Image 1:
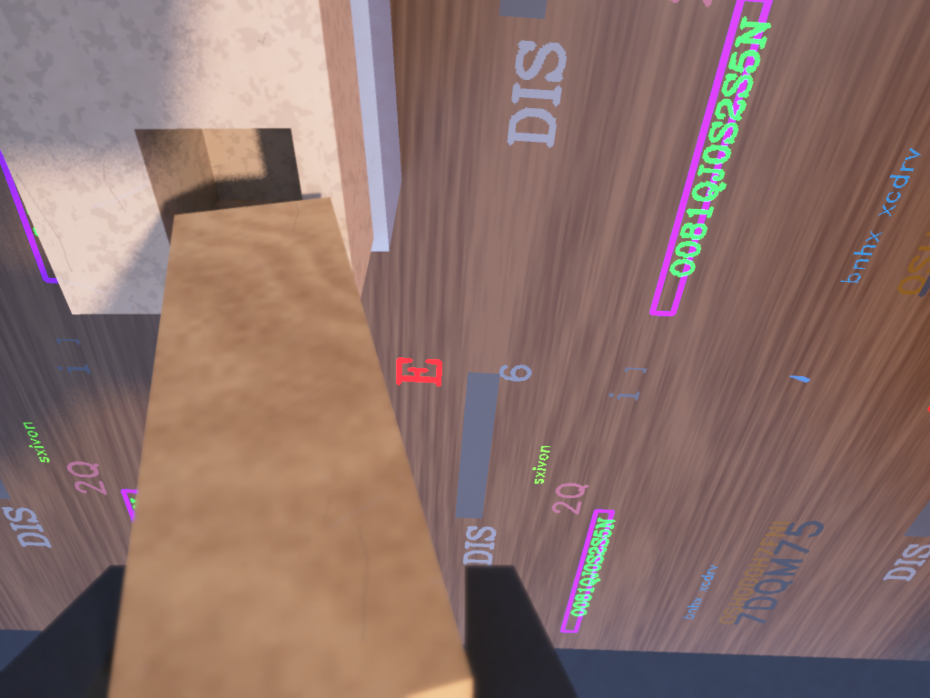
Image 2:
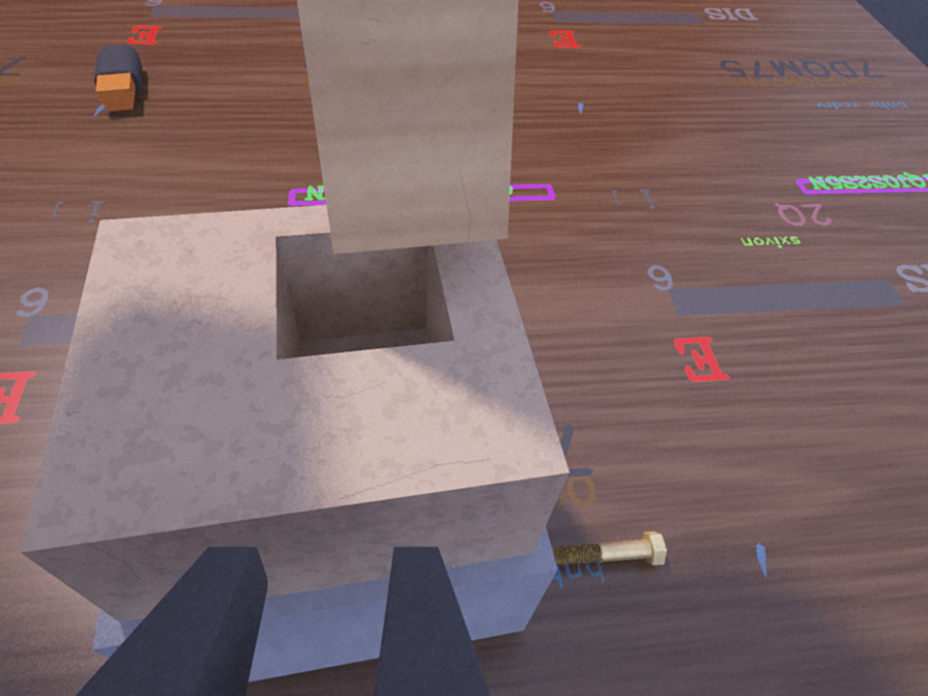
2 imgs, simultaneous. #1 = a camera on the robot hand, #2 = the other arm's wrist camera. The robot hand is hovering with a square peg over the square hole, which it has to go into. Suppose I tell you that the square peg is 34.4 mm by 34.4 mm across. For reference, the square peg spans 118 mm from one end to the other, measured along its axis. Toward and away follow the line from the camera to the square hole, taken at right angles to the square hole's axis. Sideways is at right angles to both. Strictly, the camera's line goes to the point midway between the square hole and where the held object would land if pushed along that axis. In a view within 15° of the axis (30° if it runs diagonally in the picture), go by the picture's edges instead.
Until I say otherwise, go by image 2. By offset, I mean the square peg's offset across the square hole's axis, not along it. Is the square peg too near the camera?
No

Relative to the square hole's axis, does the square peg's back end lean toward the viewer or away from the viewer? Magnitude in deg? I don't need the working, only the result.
Away, 15.7°

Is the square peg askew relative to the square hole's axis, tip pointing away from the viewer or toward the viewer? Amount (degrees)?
Toward, 15.7°

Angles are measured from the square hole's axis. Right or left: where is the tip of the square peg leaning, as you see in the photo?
right

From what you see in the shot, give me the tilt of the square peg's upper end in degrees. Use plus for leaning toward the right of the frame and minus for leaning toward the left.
-2.0°
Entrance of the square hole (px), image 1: [229, 201]
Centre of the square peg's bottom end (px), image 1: [267, 271]
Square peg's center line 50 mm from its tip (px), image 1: [280, 402]
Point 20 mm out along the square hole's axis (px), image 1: [204, 240]
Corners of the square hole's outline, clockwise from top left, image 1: [134, 129], [291, 128], [313, 264], [175, 265]
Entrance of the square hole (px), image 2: [360, 285]
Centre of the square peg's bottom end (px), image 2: [411, 209]
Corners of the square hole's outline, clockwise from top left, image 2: [275, 236], [428, 224], [454, 340], [276, 359]
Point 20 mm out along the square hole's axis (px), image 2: [353, 215]
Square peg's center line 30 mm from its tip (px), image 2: [403, 61]
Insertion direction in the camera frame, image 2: [-0.07, 0.61, 0.79]
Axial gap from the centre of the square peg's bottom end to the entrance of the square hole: 12.1 mm
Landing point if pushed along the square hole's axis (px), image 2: [411, 250]
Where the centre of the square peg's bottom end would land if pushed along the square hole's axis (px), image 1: [278, 247]
